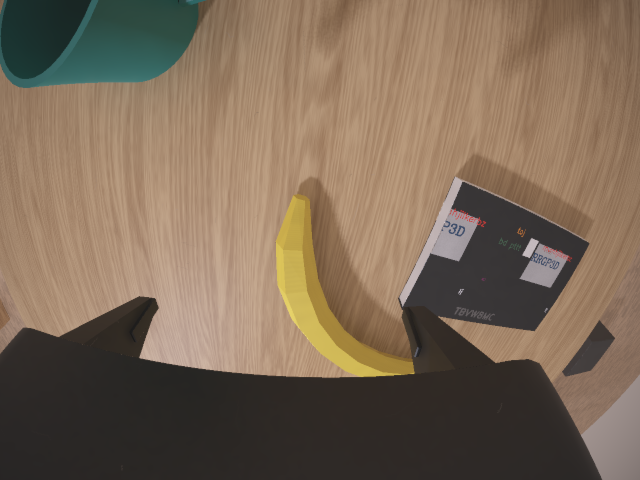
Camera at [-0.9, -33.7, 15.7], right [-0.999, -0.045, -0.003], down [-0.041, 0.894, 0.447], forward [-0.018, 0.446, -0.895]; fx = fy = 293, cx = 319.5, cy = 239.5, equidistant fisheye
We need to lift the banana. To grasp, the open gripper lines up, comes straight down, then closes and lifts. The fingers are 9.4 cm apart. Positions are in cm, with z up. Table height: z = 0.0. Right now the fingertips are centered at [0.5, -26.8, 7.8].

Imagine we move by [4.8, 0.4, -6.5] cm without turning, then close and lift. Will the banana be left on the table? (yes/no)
yes

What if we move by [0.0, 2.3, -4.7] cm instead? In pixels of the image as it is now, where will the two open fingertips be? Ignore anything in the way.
[204, 283] and [374, 288]

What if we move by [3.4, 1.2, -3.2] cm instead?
[136, 275] and [311, 284]
